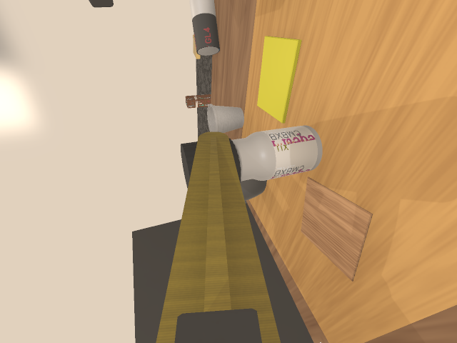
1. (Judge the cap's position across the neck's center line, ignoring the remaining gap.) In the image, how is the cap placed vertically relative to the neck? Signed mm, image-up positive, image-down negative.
-1.3 mm
